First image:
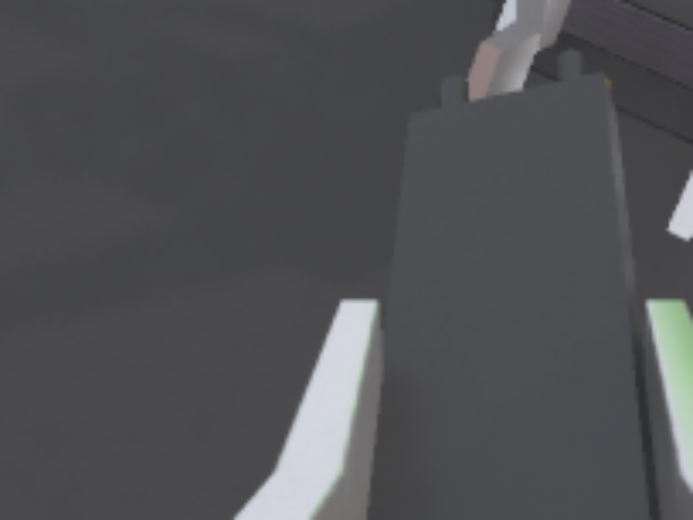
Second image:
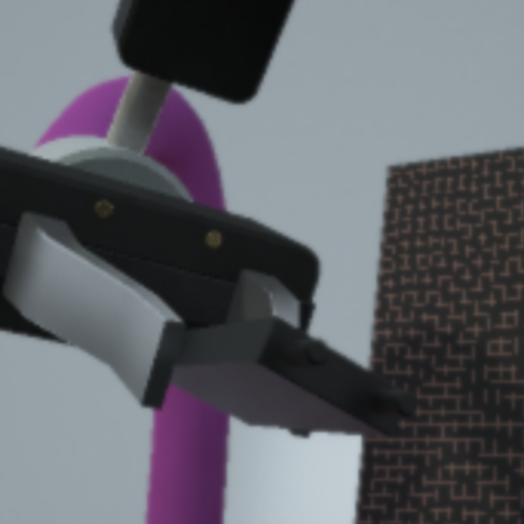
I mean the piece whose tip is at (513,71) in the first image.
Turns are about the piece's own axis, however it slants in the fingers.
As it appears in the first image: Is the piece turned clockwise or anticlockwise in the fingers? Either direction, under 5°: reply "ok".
anticlockwise

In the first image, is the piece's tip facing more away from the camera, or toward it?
away

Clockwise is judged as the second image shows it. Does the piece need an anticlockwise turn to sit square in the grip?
yes

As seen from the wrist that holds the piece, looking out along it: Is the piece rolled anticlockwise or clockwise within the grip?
anticlockwise

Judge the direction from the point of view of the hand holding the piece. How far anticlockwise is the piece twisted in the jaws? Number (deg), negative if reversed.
15.9
